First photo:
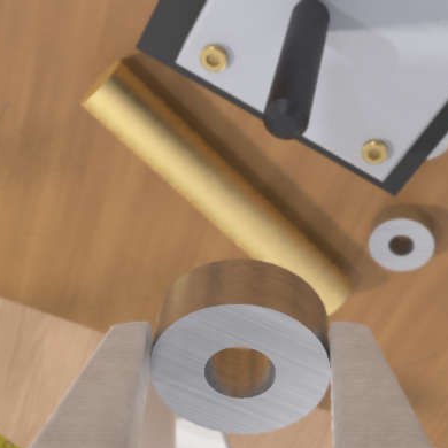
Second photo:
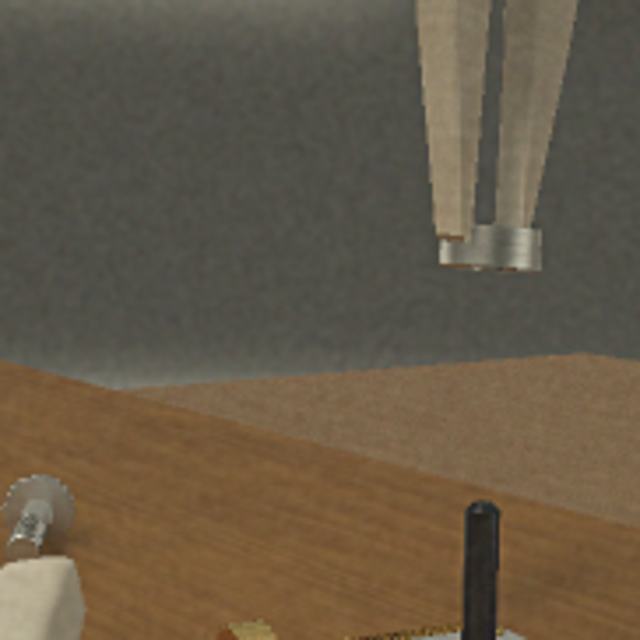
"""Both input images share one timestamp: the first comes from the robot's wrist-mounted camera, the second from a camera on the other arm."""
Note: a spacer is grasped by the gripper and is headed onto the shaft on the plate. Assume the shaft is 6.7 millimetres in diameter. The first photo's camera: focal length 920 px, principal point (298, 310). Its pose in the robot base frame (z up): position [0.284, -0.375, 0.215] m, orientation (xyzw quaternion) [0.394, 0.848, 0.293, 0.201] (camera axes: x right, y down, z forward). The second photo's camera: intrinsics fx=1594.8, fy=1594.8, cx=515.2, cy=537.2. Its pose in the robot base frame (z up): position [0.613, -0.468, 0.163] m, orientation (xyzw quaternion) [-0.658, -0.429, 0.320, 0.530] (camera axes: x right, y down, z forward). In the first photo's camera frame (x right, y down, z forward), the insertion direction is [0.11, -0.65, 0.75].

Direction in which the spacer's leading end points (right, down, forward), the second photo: [-0.07, 0.99, 0.13]

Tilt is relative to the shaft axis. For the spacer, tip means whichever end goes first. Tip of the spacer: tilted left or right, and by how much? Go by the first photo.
Left by 6°

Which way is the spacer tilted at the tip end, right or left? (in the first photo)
Left
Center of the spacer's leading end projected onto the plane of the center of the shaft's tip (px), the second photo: (482, 500)
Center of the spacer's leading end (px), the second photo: (489, 269)
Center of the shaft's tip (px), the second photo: (482, 502)
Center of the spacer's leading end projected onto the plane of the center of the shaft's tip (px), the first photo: (290, 121)

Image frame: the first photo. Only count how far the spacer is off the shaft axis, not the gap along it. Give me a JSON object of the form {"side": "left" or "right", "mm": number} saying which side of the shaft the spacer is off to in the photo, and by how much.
{"side": "right", "mm": 1}

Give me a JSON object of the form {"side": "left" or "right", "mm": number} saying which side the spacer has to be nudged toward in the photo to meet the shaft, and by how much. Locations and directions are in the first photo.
{"side": "left", "mm": 1}
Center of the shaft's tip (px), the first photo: (284, 125)

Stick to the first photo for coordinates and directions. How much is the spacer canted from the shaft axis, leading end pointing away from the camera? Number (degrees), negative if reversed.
2

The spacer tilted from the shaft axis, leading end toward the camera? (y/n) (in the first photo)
No
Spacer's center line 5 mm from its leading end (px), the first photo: (241, 356)
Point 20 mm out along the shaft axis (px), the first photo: (265, 204)
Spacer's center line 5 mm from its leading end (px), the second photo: (491, 241)

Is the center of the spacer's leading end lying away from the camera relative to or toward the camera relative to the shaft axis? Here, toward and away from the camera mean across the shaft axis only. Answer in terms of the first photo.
Toward

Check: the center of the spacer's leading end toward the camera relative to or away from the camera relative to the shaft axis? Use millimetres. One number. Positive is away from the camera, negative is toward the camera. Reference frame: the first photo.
-1
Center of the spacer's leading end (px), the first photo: (243, 324)

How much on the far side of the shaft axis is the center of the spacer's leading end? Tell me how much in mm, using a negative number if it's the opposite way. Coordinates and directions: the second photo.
1

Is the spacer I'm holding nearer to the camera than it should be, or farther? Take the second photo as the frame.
It's farther than it should be.
